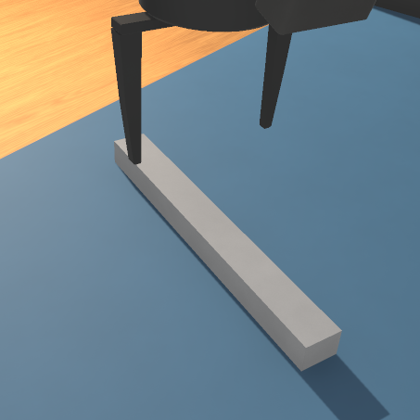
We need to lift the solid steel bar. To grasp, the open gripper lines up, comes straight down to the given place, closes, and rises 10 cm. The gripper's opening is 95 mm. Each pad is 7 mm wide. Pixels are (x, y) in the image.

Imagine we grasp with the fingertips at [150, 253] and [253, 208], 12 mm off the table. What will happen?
It's held firmly, and lifts cleanly.
